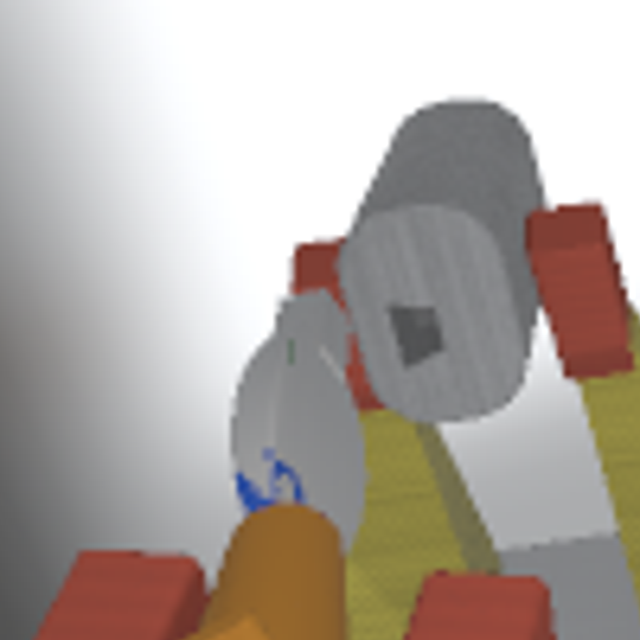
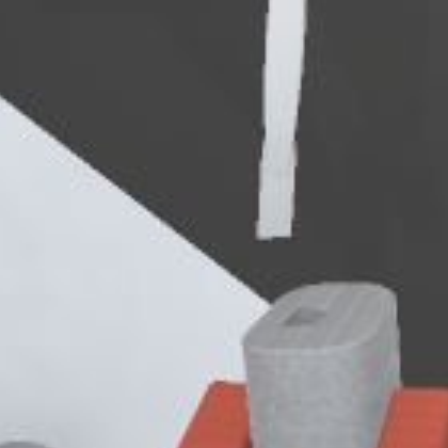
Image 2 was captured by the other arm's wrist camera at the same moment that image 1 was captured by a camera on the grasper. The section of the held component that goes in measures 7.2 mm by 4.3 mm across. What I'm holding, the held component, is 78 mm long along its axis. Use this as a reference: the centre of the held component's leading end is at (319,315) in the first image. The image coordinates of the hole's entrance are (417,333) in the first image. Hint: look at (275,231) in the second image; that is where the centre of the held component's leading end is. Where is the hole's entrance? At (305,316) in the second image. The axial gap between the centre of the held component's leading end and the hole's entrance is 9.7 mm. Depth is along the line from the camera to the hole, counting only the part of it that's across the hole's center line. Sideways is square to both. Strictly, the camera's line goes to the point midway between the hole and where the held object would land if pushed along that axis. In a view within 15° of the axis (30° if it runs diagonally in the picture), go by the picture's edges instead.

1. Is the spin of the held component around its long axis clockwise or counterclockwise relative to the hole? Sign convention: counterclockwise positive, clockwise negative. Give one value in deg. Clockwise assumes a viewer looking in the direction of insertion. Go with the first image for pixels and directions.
17

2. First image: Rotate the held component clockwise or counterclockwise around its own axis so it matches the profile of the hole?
clockwise

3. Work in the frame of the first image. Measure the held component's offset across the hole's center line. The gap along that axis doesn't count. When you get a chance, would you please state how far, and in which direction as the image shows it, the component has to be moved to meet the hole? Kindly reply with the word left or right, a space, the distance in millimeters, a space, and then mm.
right 10 mm

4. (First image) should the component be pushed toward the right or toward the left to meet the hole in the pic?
toward the right

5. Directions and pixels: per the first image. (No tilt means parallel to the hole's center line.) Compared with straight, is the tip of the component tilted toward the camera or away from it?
The tip is tilted 4° away from the camera.

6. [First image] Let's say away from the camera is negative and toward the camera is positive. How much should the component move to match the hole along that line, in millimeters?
-3 mm

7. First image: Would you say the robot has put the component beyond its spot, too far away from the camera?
No

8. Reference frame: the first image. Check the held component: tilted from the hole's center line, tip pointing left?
yes

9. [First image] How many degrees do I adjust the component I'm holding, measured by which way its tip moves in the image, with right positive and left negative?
7°
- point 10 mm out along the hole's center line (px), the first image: (402,377)
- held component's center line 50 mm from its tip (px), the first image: (281,588)
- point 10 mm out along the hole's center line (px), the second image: (299,246)
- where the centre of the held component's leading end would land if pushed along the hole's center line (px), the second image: (281,295)
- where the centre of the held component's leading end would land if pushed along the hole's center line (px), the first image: (338,274)
